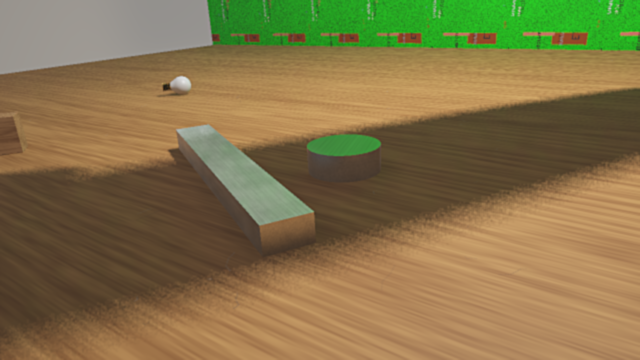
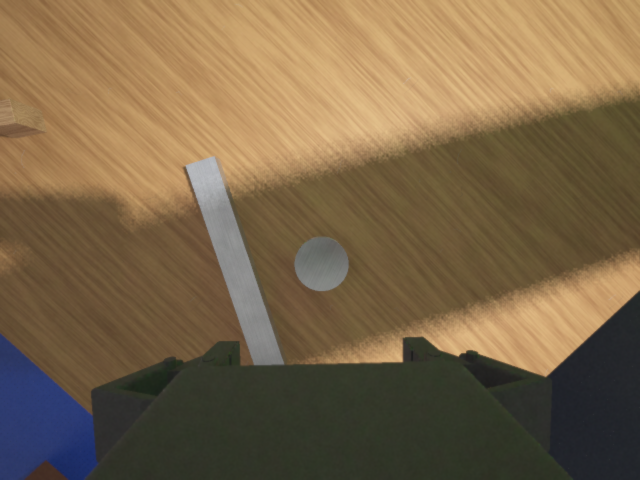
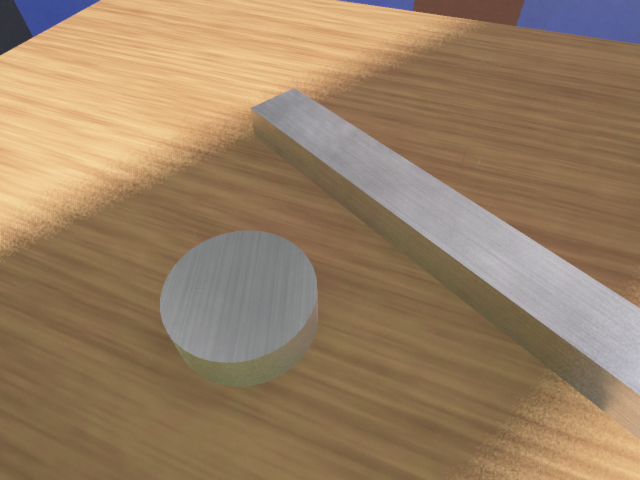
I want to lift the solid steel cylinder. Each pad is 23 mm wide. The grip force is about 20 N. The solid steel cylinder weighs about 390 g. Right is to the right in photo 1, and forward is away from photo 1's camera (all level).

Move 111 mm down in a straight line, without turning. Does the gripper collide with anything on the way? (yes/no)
no
